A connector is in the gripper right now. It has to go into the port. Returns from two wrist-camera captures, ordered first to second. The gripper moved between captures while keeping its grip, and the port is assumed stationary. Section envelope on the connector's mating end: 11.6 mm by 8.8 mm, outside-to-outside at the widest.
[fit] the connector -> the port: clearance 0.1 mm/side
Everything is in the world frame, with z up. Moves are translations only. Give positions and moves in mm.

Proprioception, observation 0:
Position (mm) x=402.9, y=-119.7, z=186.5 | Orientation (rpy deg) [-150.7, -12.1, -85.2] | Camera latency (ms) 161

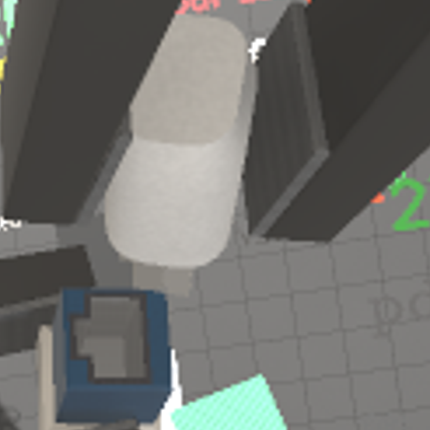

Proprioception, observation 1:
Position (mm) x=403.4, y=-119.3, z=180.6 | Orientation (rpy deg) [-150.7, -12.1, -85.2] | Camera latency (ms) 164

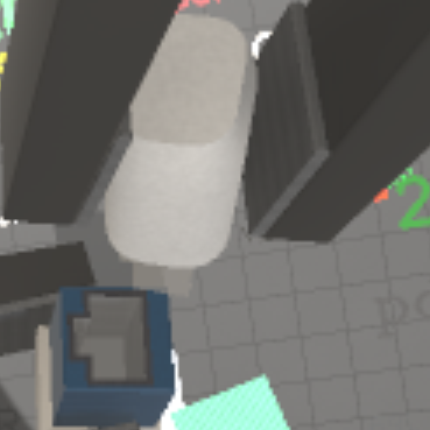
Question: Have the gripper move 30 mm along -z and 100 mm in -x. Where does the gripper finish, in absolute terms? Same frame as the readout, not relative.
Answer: x=303.4, y=-119.3, z=150.6
